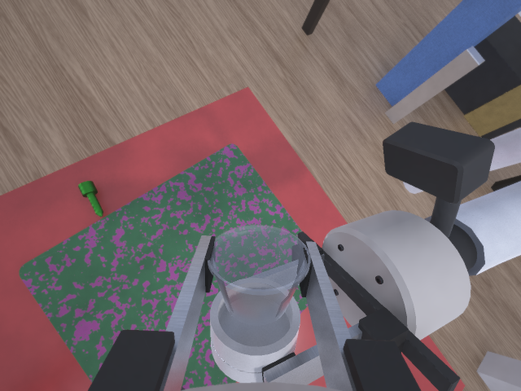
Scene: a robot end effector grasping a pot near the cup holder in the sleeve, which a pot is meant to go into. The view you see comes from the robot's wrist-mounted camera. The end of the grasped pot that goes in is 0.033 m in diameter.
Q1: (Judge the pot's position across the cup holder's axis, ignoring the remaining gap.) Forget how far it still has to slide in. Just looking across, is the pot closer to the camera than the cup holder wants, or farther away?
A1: closer
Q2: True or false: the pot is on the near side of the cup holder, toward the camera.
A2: True
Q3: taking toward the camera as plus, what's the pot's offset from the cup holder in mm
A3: +3 mm
